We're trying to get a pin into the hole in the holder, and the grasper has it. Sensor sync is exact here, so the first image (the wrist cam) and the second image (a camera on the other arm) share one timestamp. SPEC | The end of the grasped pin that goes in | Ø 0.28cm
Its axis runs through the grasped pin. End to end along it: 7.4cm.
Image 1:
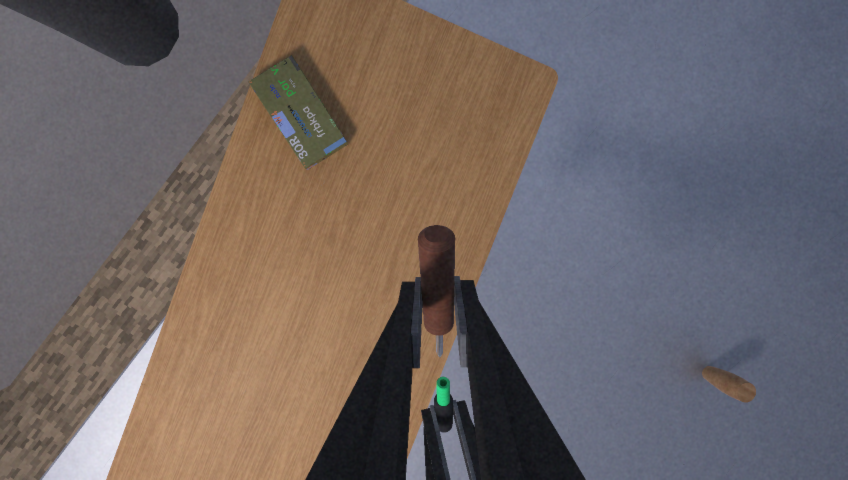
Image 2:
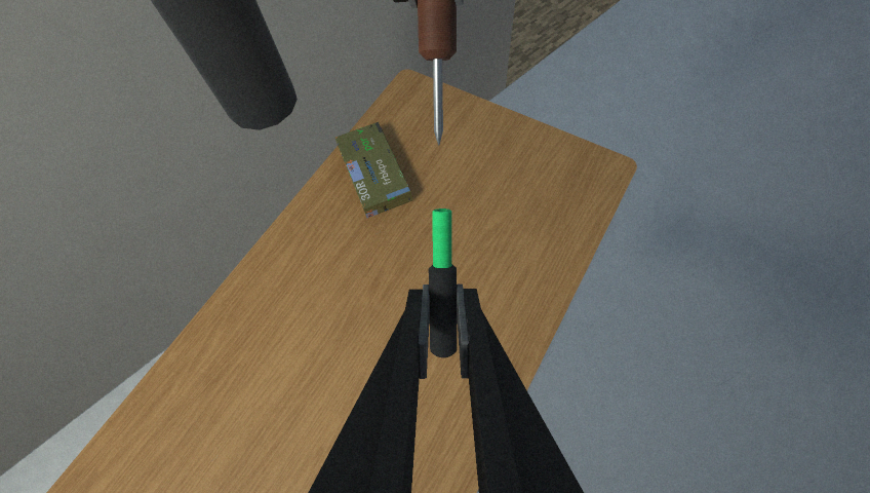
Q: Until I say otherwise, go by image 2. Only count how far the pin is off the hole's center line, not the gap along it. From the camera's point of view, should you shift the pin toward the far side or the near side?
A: The near side
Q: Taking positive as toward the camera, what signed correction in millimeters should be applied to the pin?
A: +2.2 mm
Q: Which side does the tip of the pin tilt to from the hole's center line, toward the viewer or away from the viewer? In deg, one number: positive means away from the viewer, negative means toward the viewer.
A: 0.0
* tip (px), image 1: (439, 357)
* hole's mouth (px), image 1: (443, 382)
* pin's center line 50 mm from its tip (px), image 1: (437, 283)
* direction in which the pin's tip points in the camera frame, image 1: [0.04, 0.67, 0.74]
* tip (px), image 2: (438, 145)
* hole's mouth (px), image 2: (441, 210)
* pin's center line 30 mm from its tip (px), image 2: (437, 38)
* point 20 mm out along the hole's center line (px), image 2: (441, 144)
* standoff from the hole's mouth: 19.6 mm
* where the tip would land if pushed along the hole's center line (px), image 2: (439, 208)
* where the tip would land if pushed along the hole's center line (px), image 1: (440, 378)
